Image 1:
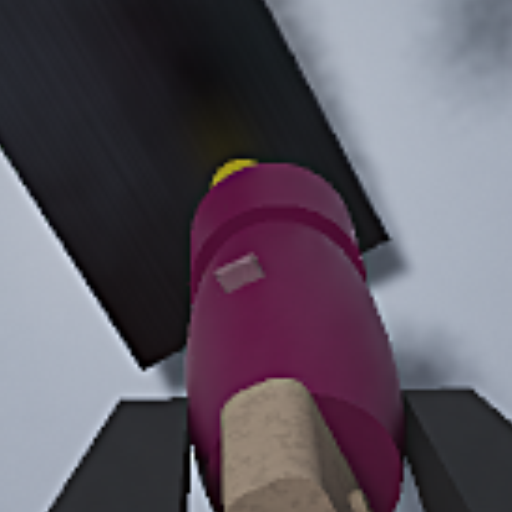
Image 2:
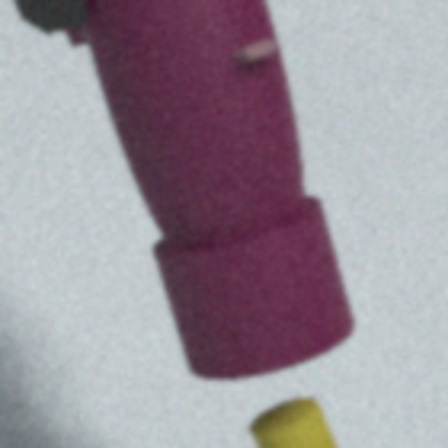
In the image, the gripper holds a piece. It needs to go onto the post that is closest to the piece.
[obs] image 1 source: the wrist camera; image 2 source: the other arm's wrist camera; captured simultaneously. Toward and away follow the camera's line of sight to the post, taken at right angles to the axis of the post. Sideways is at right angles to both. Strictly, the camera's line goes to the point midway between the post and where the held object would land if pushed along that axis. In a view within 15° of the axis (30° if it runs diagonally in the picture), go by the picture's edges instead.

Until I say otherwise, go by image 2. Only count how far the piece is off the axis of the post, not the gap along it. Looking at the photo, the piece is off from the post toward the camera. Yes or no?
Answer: Yes
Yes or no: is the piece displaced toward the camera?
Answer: Yes
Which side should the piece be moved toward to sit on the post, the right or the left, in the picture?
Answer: left
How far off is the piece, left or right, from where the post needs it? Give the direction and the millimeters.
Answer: 2.1 mm right
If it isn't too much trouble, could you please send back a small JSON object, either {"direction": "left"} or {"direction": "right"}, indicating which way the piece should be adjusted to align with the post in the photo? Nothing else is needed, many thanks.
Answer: {"direction": "left"}
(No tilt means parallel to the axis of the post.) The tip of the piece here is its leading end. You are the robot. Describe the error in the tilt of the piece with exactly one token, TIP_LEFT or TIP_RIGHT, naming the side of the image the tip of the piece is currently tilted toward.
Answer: TIP_LEFT
